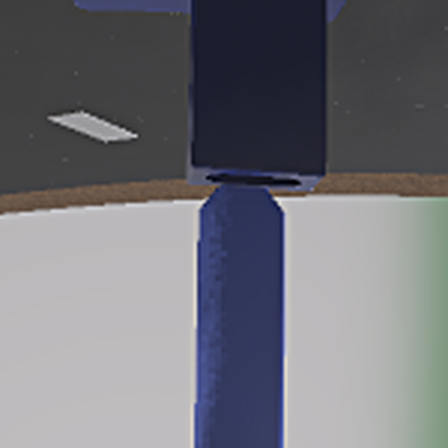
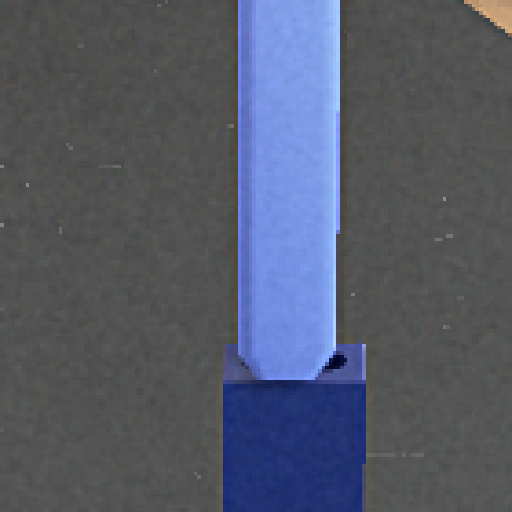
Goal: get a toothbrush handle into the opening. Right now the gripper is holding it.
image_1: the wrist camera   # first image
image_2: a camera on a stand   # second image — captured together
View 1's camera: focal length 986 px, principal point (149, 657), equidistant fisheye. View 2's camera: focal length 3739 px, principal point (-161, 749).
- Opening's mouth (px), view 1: (254, 180)
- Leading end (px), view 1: (242, 189)
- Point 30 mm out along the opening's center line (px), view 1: (248, 367)
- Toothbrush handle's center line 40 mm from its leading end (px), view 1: (239, 430)
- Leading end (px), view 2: (285, 376)
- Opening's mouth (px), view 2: (294, 360)
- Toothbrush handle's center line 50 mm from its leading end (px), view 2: (289, 32)
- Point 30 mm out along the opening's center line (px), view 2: (296, 169)
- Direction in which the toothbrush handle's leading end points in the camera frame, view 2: [0.04, 0.90, 0.43]
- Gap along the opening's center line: 0 mm
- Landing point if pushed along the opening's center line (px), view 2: (285, 379)
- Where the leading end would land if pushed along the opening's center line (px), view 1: (242, 187)

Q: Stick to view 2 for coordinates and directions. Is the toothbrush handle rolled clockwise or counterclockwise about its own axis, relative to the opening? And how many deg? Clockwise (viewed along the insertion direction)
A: Counterclockwise, 2 deg

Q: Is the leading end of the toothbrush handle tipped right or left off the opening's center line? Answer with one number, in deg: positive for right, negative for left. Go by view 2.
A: 0

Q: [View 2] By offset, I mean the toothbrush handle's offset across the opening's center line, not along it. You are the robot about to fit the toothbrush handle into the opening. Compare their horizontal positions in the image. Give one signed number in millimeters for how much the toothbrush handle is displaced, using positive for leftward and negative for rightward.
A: +1 mm

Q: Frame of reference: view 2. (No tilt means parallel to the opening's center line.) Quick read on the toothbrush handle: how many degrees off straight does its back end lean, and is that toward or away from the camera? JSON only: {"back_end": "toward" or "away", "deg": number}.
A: {"back_end": "away", "deg": 8}

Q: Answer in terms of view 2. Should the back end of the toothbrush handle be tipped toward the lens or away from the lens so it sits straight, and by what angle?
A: Toward the lens, 8°

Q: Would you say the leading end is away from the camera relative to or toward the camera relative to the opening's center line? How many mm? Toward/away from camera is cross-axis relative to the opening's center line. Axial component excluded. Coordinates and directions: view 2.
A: Toward, 6 mm

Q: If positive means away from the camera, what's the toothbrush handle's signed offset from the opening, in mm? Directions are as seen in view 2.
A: -6 mm

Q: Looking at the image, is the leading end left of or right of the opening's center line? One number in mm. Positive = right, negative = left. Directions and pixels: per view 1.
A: -2
